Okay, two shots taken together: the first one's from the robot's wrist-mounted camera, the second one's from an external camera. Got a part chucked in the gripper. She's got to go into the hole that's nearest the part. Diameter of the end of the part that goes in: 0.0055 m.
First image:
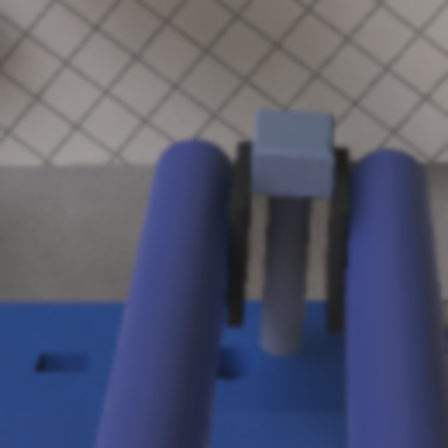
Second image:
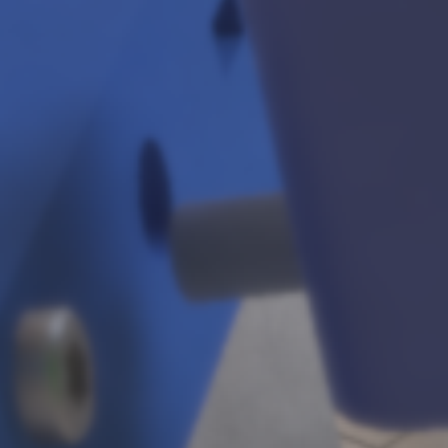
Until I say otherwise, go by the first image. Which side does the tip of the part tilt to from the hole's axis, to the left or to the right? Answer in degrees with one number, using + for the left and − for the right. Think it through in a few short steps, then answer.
Tip at [281, 340]
30 mm back along its center line: [293, 136]
If it were straight, that would be at [273, 128]
The difference has a component of 19.4 px to the right
At about 8.21 px/mm, that's 19.4 / 8.21 = 2.4 mm
Its tail end leans asin(2.4 / 30) = 5° that way, so its tip points to the left
Answer: 5
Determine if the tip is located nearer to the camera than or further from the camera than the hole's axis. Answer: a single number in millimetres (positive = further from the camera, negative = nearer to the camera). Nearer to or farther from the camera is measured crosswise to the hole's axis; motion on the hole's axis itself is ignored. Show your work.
The first image: tip at [281, 340], hole at [231, 362]
The second image: tip at [188, 253], hole at [155, 199]
Let g be the gap along the axis, d the offset away from the first image's camera, and s the offset to the right in the first image
s ≈ 6.5 mm
In the first image it looks 2.2 mm out along the axis: 0.8 g + 0.6 d - 0.01 s = 2.2
In the second image it looks 3.1 mm across the axis (down is positive): 0.85 d + 0.52 s = 3.1
Solving: g = 3.1 mm, d = -0.3 mm
Answer: -0.3
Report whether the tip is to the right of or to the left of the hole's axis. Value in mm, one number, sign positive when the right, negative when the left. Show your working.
Tip at [281, 340], hole at [231, 362]
Gap along the axis ≈ 3.1 mm
Pushed straight in, it lands at [281, 361]
Its miss has a component of 50.9 px to the right
Scale that way ≈ 7.82 px/mm
Offset = 50.9 / 7.82 = 6.5 mm
Answer: 6.5
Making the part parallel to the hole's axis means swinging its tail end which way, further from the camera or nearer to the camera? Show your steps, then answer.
Tip at [281, 340]
30 mm back along its center line: [293, 136]
If it were straight, that would be at [273, 128]
The difference has a component of 8.2 px nearer to the camera
At about 4.09 px/mm, that's 8.2 / 4.09 = 2.0 mm
Its tail end leans asin(2.0 / 30) = 4° that way, so its tip points further from the camera
Answer: Further
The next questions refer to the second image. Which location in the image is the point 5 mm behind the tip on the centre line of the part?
[277, 243]
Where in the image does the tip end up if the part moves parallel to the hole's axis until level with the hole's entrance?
[132, 259]
